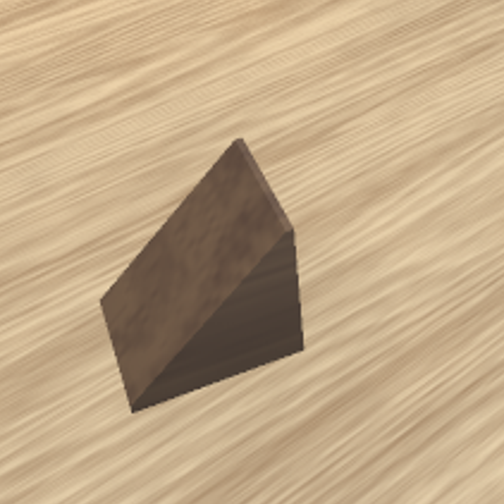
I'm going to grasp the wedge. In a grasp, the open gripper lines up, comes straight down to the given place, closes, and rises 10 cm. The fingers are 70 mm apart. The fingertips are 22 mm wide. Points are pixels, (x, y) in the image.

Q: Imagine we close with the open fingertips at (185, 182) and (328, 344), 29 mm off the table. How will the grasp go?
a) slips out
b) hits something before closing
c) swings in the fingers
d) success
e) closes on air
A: d
